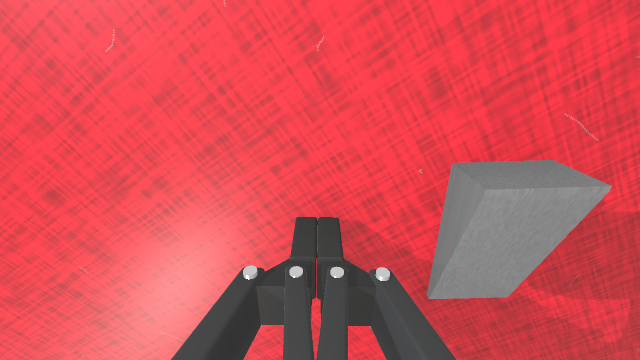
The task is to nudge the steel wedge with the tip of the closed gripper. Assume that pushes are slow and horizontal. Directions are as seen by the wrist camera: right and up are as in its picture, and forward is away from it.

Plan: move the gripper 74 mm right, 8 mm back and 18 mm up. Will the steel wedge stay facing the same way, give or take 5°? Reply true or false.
false

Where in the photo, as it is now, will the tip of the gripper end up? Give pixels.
[485, 198]

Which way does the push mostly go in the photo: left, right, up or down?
right
